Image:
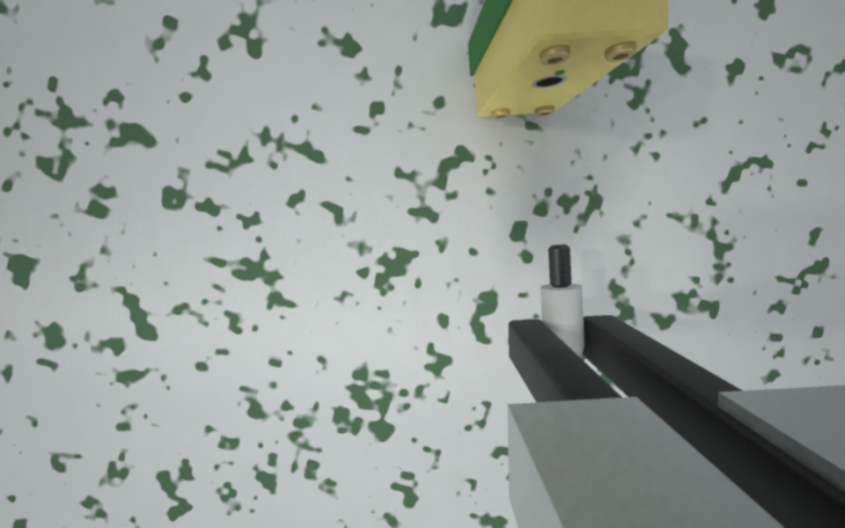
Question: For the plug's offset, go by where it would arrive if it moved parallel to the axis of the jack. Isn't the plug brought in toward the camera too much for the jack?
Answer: No
